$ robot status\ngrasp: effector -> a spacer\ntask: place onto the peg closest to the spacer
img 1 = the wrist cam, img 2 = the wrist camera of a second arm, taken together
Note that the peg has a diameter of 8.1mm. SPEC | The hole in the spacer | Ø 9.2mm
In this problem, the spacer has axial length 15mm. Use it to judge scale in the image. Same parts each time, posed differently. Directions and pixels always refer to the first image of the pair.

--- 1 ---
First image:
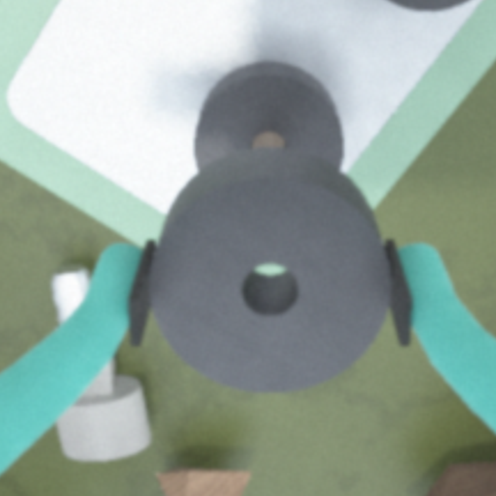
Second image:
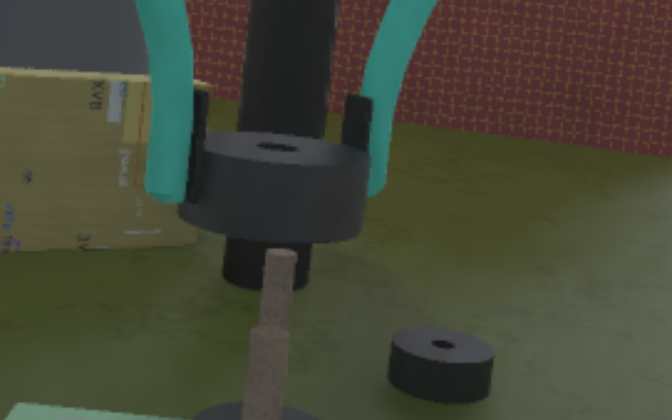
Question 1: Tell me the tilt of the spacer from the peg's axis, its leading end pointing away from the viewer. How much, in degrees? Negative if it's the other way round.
0

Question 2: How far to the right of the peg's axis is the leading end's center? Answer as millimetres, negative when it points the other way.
0

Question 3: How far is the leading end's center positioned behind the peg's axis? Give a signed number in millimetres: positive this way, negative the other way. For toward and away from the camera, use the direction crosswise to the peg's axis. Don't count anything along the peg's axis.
-5

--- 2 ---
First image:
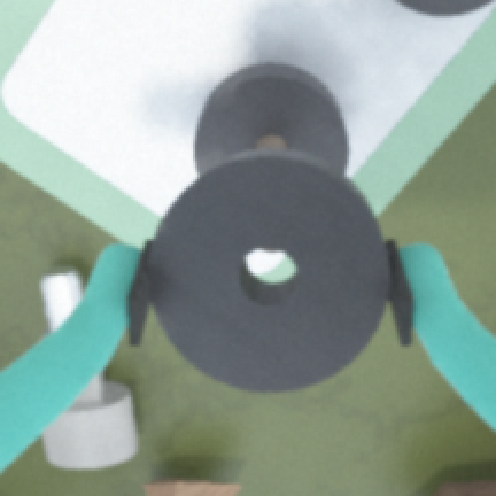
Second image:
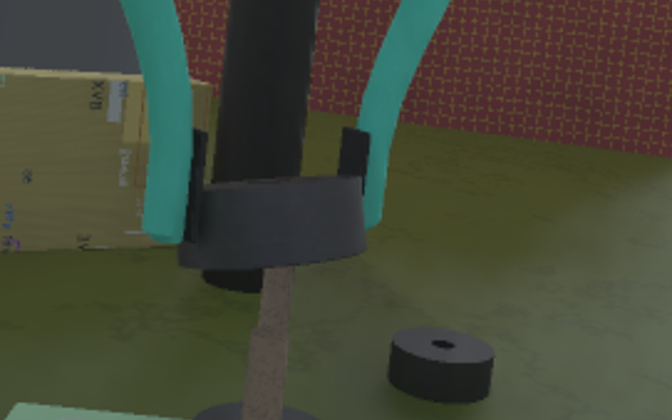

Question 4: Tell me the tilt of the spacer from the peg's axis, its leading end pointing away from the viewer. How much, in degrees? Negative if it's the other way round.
13

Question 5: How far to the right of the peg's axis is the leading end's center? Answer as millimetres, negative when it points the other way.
0

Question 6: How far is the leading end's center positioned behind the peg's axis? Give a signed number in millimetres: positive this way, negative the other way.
-2
